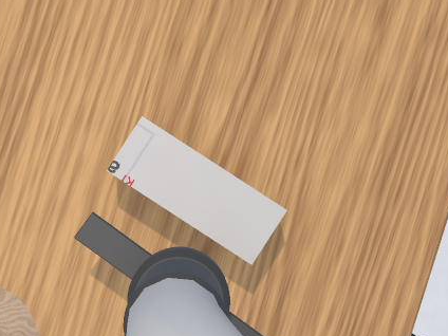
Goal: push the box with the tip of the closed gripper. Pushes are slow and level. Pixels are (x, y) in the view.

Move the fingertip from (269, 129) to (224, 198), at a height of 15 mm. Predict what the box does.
It slides, and turns clockwise by about 15° (seen from above).
